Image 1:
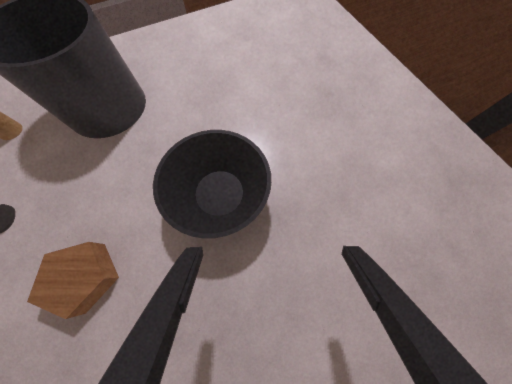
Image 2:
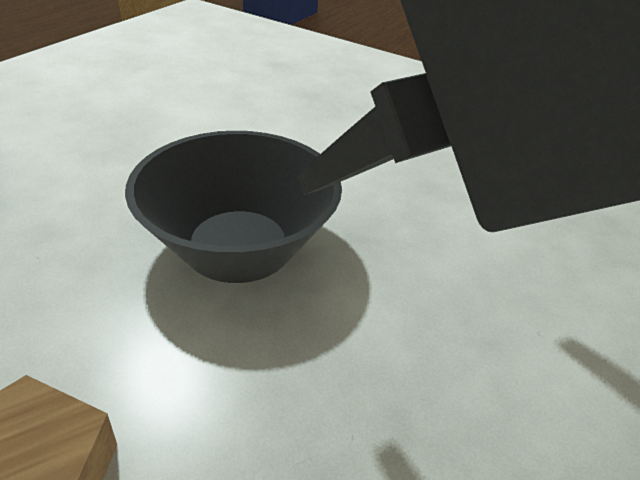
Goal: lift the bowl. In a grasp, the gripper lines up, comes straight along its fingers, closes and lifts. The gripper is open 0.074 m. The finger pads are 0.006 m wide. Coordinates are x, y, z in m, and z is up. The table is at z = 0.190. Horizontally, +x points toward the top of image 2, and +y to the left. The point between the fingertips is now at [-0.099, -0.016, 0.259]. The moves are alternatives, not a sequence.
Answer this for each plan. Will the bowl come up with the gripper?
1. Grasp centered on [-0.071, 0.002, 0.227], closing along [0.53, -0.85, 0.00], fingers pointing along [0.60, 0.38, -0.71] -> No.
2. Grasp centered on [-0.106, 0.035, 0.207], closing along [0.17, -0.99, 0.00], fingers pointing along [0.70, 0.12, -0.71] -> No.
